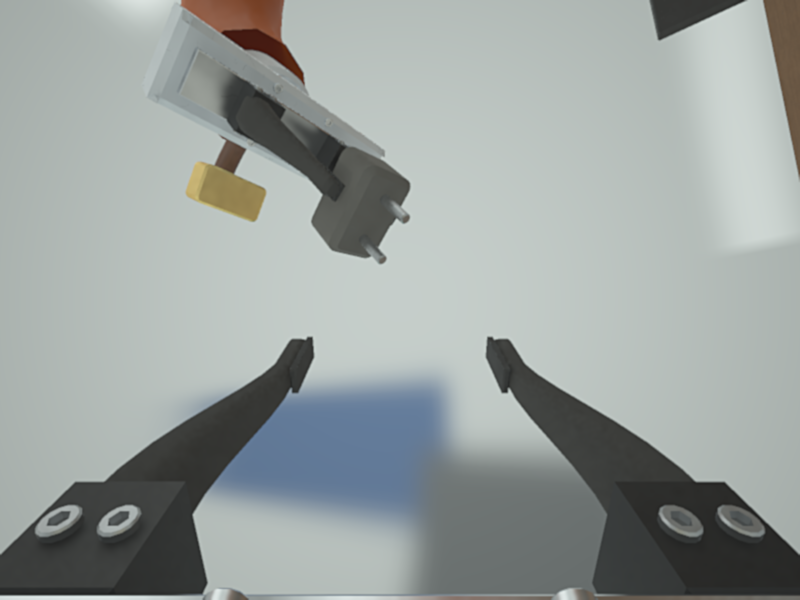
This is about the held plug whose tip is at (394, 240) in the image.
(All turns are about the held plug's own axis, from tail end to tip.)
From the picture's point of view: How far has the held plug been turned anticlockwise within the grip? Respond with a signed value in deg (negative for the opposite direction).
7

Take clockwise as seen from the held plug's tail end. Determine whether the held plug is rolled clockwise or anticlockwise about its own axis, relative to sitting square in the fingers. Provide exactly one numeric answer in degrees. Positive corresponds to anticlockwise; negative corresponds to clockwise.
-7

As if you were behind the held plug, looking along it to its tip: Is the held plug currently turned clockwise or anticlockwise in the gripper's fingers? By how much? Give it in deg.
7° clockwise

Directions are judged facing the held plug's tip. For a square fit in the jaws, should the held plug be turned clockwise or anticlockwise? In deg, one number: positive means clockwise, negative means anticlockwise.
7
